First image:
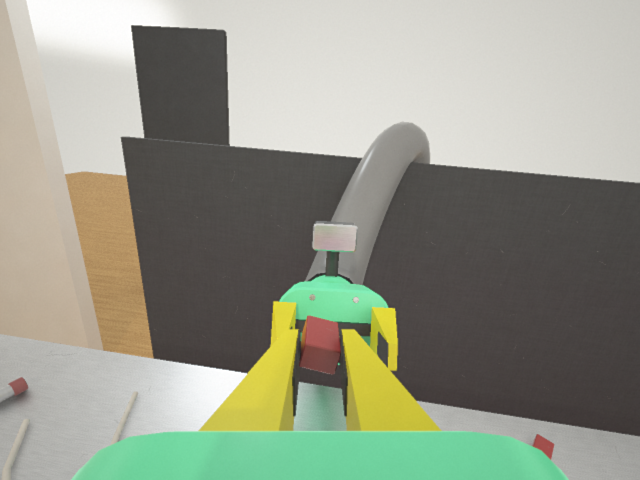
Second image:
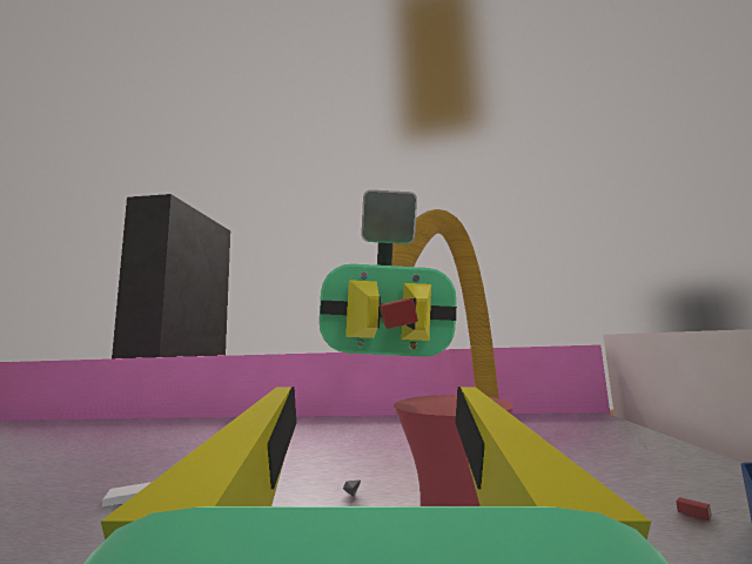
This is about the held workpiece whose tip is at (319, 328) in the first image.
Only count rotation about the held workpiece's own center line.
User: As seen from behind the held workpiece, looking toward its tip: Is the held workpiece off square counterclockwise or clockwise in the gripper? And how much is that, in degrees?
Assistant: clockwise, 16°
